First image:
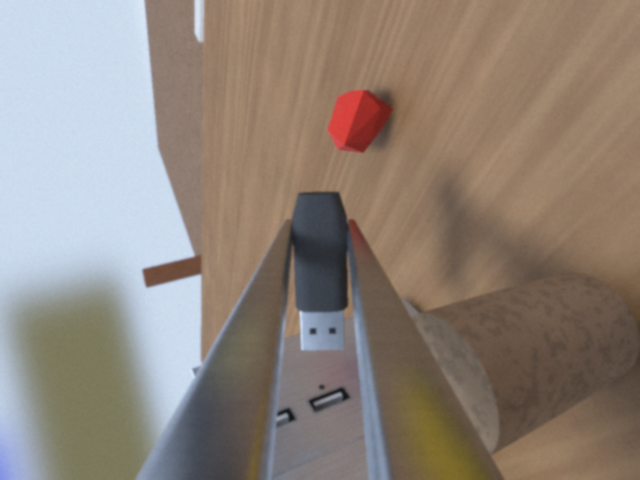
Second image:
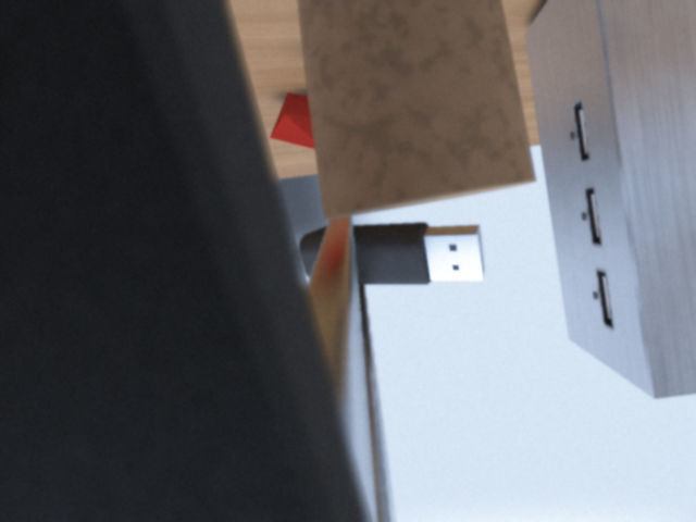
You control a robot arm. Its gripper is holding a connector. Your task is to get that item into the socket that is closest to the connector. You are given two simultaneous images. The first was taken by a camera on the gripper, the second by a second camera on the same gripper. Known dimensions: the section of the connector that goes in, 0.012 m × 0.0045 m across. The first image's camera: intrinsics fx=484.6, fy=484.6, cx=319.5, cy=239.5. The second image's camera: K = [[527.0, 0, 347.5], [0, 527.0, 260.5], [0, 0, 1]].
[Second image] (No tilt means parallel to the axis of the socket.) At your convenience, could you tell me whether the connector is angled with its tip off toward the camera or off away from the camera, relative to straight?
Toward
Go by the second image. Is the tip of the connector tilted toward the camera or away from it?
toward
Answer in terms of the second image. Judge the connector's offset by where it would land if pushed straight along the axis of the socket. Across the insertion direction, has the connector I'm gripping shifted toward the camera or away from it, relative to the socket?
It has shifted toward the camera.
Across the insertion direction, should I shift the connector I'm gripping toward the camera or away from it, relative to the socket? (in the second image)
I should shift it away from the camera.
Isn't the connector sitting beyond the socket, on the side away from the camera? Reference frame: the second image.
No
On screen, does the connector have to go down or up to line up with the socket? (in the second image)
Up
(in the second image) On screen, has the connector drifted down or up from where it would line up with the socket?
Down
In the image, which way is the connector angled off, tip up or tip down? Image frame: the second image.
Tip down
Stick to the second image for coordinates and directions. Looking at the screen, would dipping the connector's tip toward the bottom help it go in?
No
